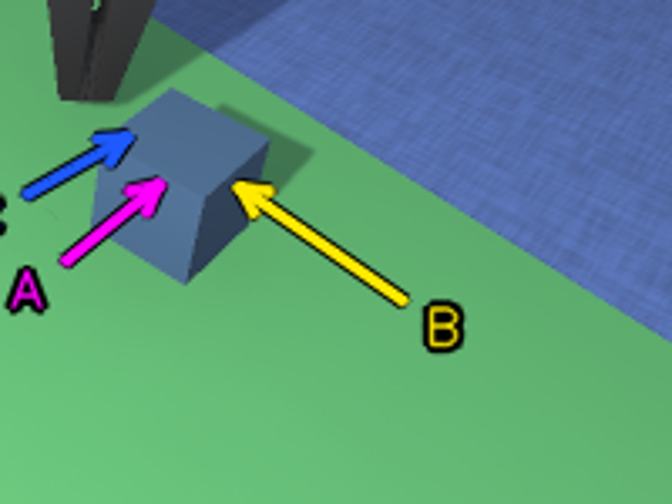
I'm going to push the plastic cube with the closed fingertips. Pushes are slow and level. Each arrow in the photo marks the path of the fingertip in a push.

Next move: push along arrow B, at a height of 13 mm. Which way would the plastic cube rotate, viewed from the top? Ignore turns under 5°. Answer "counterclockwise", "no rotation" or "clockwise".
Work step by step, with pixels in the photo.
The push goes from (403, 300) to (239, 187).
In the photo, it goes mostly left.
The center of mass is at (177, 184).
The push's line passes above the center of mass.
Pushing left, above the center of mass, turns it counterclockwise.
Answer: counterclockwise
